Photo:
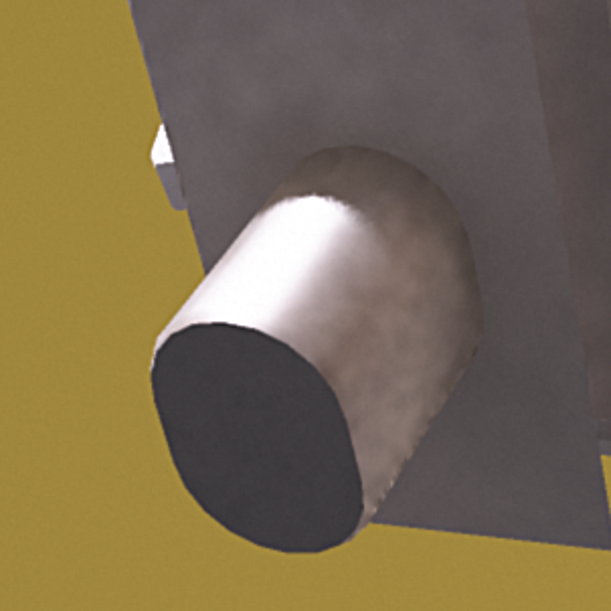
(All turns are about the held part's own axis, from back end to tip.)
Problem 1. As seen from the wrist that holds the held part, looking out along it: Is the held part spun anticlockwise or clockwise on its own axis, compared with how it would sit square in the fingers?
anticlockwise

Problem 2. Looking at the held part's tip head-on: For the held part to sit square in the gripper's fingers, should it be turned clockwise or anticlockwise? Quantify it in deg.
anticlockwise, 7 degrees

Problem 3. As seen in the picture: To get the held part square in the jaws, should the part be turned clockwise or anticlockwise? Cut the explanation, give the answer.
anticlockwise
